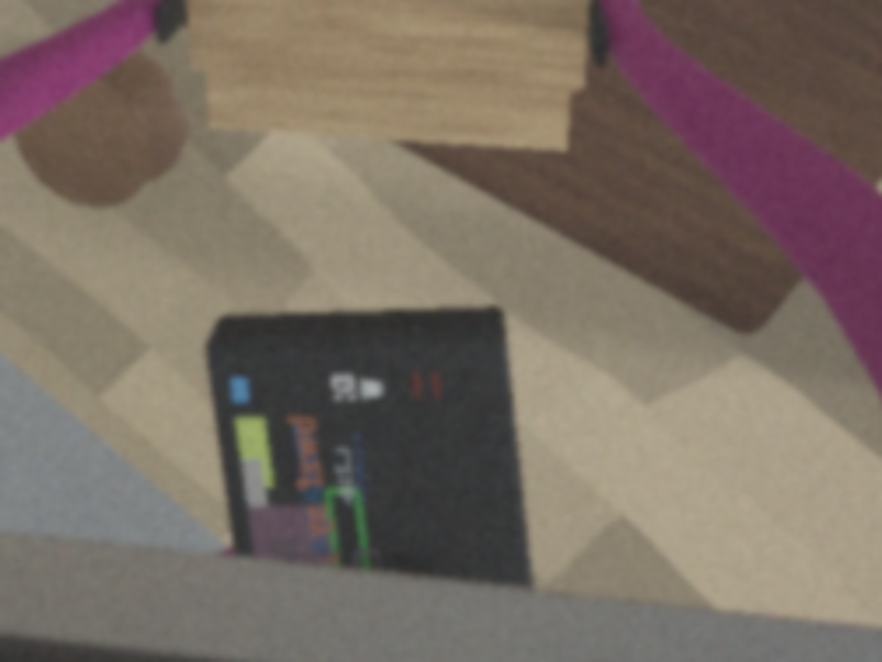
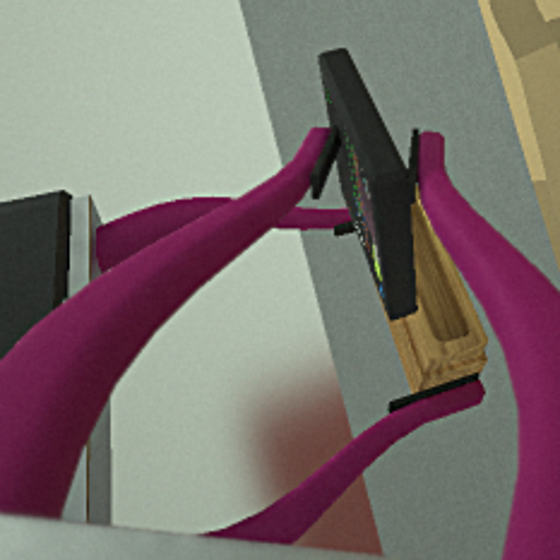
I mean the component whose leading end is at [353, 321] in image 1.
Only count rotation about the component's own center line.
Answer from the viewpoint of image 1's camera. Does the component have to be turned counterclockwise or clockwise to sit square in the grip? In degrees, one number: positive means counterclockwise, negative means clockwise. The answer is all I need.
+23.9

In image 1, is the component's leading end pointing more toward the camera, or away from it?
toward

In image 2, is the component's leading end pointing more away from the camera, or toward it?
away
